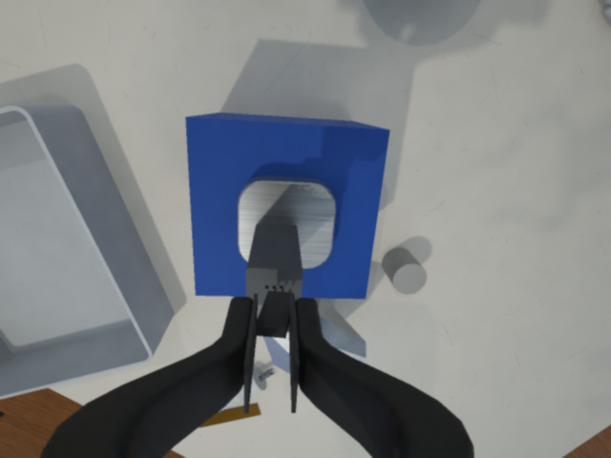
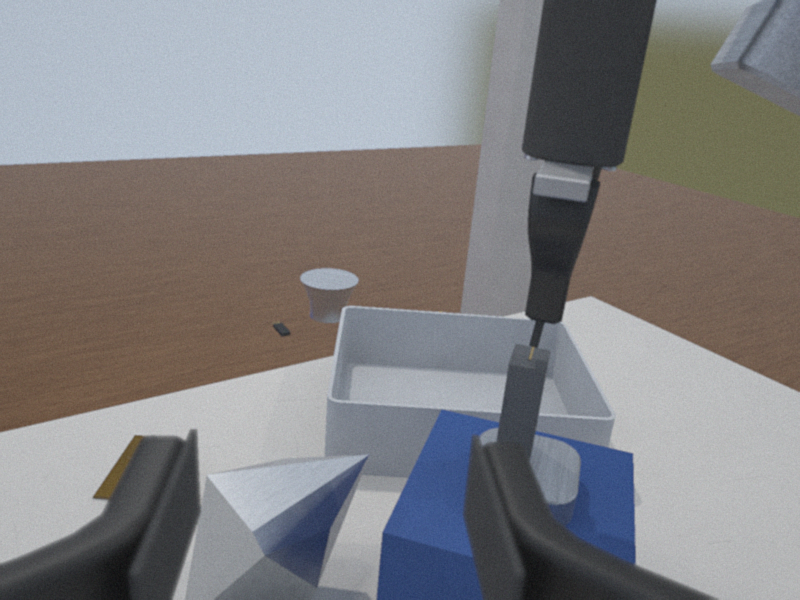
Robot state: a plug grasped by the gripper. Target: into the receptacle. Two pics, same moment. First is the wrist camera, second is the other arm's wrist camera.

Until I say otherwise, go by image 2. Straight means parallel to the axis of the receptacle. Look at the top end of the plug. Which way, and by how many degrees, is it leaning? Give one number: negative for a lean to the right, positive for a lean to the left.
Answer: -5°
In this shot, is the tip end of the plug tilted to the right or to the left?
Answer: It's tilted to the left.
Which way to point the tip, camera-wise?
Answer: Away from the camera.
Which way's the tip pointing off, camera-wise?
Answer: Toward the camera.
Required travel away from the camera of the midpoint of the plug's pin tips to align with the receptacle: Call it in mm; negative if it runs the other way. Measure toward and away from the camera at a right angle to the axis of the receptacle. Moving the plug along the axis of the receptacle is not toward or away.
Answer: +3
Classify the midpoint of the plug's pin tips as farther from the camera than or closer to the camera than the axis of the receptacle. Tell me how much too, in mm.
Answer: Closer, 3 mm
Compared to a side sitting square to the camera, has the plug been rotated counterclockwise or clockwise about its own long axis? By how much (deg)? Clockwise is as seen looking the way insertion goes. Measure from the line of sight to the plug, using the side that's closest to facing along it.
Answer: Hard to tell from this view: somewhere between 23° clockwise and 8° counterclockwise. I'd look again from closer, or from another side.
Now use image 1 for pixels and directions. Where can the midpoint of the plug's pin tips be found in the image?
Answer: [283, 289]
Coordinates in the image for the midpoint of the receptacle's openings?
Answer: [274, 287]
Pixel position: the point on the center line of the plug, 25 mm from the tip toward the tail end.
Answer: [271, 327]
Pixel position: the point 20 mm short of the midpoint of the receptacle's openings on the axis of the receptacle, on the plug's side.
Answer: [272, 321]
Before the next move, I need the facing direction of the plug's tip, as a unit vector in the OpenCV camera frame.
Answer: [0.06, -0.26, 0.96]
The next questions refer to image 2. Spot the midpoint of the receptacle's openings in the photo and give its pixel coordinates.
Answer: [530, 357]
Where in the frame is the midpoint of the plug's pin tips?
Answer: [530, 356]
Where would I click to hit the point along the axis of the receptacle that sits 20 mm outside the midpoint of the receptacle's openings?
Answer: [538, 311]
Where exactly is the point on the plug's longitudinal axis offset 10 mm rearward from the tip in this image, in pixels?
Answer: [537, 333]
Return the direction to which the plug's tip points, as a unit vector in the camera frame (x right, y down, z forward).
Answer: [-0.20, 0.94, 0.28]
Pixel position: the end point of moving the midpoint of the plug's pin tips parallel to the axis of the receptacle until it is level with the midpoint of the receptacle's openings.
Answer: [530, 360]
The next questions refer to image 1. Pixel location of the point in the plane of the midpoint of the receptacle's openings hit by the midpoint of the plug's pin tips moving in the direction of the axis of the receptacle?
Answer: [283, 286]
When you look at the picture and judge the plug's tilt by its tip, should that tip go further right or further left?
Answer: The tip should go further left.
